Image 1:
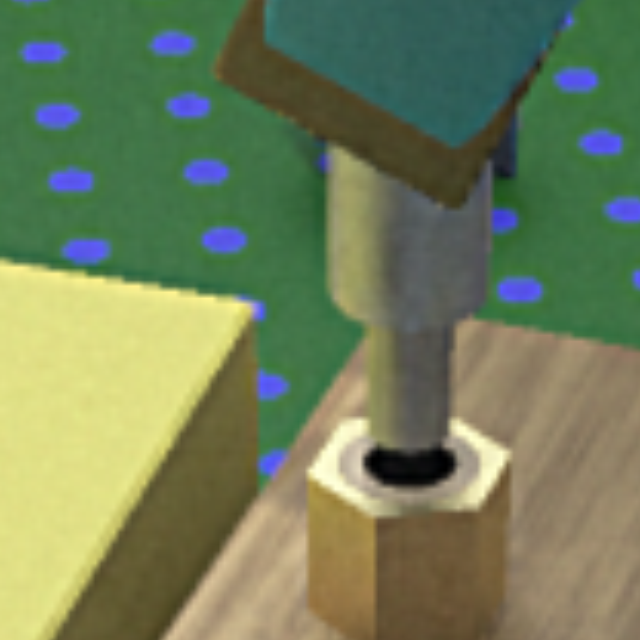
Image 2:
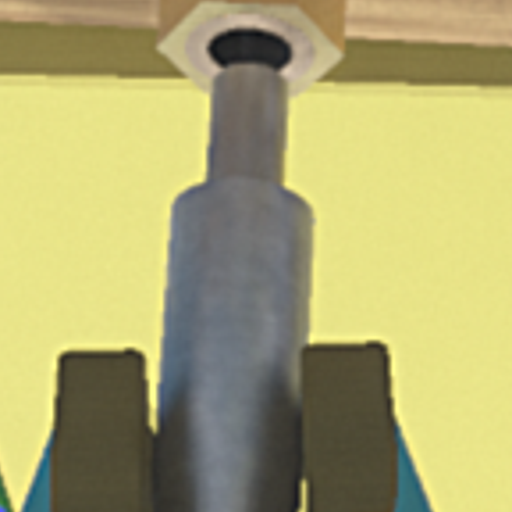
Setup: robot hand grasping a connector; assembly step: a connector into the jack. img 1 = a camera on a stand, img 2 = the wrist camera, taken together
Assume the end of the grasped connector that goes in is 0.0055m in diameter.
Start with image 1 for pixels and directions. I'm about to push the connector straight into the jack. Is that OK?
Yes. It's lined up and straight, so guide it straight in.

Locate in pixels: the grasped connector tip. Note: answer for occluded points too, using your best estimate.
(409, 438)

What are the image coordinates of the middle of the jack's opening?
(409, 463)

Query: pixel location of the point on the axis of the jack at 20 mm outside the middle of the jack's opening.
(411, 190)

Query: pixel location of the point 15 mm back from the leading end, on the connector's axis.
(410, 233)

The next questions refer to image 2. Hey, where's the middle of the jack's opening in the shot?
(250, 51)

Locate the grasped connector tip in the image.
(251, 76)

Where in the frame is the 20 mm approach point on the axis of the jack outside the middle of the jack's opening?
(234, 306)

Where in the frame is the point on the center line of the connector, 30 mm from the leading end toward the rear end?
(227, 472)

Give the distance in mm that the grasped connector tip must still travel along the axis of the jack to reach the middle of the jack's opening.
2.1 mm

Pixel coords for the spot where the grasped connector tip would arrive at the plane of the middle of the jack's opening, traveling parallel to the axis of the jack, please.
(253, 51)

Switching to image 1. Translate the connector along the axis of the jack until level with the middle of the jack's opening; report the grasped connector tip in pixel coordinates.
(408, 465)

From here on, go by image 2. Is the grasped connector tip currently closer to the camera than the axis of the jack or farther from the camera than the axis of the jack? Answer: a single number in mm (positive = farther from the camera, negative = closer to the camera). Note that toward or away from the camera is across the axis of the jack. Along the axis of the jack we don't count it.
0.0
